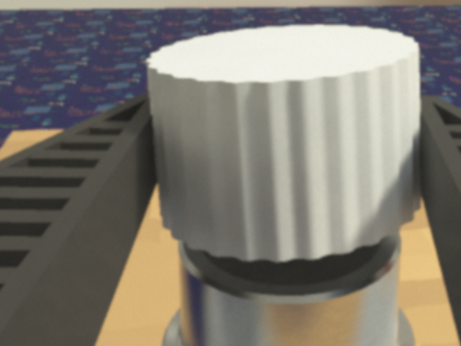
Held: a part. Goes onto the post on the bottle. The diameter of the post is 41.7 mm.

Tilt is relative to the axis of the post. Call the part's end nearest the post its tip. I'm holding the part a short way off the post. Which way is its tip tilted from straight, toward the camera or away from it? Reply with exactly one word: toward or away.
toward
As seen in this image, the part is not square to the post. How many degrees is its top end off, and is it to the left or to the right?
3.6 degrees, to the left
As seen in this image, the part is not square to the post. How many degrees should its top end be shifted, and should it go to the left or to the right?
3.6 degrees, to the right
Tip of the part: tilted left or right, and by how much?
Right by 3.6°
